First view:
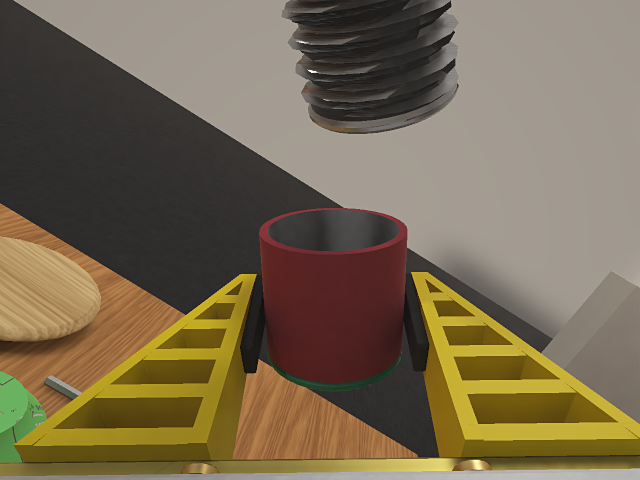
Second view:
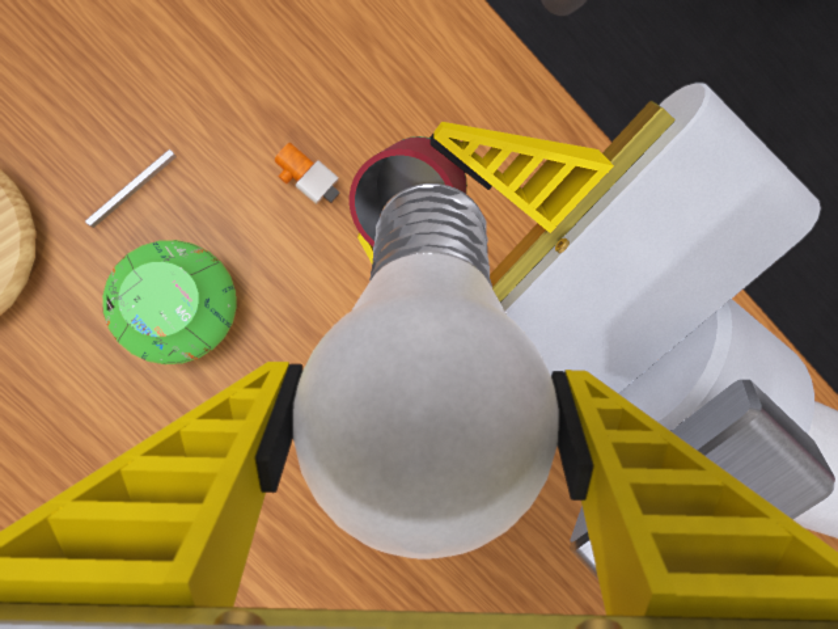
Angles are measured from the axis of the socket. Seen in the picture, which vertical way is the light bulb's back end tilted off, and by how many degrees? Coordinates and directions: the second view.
Down, 21°
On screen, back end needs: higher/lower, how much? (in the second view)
Higher, 21°
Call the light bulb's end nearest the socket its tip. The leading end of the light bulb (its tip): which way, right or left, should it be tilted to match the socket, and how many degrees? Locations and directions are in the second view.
Right, 7°
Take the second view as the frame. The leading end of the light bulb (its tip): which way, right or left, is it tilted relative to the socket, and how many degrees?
Left, 7°
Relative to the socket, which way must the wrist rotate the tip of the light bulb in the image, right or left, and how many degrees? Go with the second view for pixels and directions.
Right, 7 degrees
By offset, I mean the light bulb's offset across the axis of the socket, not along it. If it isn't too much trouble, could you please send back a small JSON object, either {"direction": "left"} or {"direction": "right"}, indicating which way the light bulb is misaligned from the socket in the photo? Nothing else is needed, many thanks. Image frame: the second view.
{"direction": "right"}
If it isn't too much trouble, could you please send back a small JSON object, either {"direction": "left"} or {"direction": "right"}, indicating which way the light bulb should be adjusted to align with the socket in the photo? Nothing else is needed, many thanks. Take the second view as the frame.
{"direction": "left"}
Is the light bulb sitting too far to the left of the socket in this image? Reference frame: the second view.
No
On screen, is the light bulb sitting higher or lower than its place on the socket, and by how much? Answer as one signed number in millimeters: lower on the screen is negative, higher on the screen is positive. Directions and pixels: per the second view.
+0.8 mm
